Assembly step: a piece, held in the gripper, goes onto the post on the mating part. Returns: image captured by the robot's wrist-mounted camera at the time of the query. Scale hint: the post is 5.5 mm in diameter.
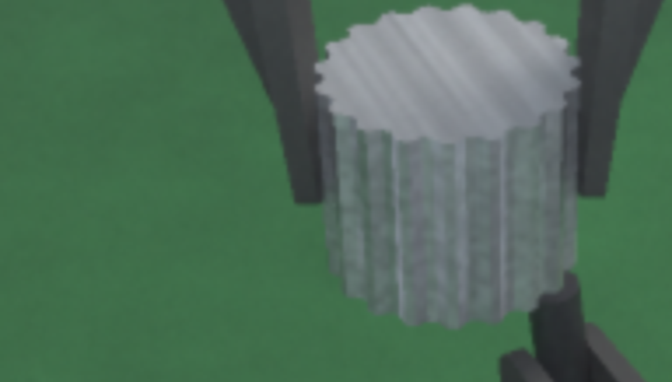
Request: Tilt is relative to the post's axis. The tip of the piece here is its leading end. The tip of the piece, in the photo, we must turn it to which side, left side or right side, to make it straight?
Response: right

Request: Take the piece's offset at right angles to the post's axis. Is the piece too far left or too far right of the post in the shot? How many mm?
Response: Left, 9.0 mm

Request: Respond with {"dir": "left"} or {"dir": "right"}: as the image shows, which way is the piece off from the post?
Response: {"dir": "left"}

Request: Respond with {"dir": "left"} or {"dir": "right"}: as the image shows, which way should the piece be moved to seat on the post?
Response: {"dir": "right"}
